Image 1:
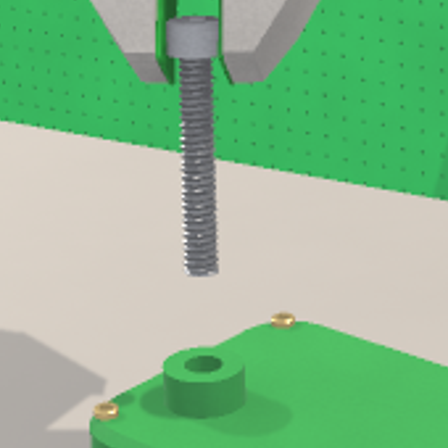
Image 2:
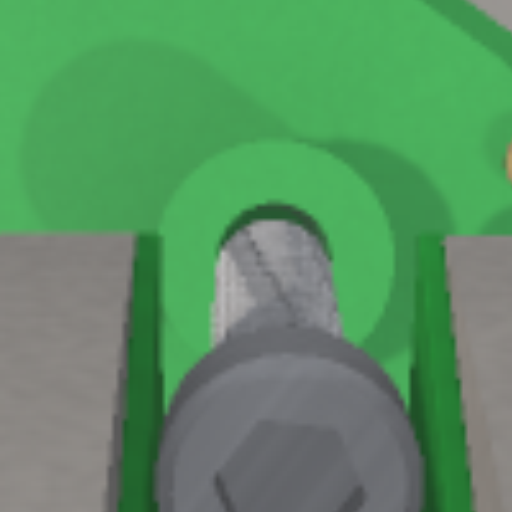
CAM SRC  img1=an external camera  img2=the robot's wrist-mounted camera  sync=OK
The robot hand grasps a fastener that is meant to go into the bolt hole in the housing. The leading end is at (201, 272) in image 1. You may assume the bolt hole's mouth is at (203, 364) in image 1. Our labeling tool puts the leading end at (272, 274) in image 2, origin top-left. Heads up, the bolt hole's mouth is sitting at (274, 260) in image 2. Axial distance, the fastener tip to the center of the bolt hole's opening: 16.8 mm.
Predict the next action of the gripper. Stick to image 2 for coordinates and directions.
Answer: Swing the fastener's back end 9° toward the top of the picture, pivoting on its leading end. Then guide it straight in.
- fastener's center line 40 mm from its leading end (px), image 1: (194, 35)
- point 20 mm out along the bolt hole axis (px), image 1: (197, 256)
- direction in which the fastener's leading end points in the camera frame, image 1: [0.03, 0.97, 0.23]
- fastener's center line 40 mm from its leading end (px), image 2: (288, 470)
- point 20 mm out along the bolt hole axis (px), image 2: (282, 266)
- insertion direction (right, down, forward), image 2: [0.02, -0.05, 1.00]
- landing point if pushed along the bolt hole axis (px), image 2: (267, 268)
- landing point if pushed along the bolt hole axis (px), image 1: (206, 363)
